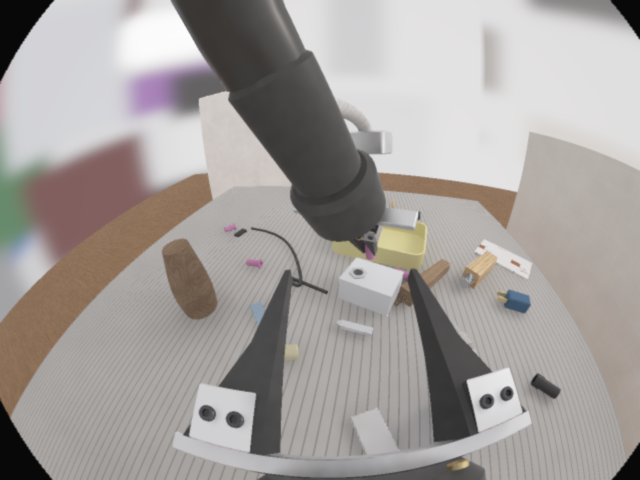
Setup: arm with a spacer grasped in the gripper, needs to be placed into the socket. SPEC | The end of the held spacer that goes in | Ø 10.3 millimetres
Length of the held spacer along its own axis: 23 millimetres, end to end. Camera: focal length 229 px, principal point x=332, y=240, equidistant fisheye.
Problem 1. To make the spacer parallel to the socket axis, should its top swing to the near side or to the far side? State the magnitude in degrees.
Can't tell exactly from this view: somewhere between 10 degrees to the near side and 25 degrees to the far side. A closer look or another angle would help.
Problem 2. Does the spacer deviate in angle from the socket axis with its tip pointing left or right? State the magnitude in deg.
Unclear from this view: probably between 3 degrees left and 30 degrees right. A closer look or another angle would help.
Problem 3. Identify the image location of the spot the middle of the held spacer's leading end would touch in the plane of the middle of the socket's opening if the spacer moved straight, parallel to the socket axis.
x=368, y=277
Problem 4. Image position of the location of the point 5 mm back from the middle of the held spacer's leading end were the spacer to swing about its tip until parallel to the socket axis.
x=370, y=253
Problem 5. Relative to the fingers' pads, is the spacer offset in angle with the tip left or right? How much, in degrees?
Can't tell exactly from this view: probably between 27 degrees left and 4 degrees right. I'd look again from closer, or from another side.
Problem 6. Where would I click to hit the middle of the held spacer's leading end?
x=370, y=257
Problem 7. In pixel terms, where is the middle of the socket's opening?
x=358, y=272
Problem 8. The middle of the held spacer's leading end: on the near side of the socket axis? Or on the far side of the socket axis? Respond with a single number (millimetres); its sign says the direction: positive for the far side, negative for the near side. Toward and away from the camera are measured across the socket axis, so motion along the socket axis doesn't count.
-8
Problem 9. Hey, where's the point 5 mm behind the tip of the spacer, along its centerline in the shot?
x=370, y=253
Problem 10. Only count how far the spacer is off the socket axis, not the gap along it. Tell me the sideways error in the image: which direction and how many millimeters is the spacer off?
Right, 12 mm
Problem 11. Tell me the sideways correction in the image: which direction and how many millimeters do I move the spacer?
Left, 12 mm
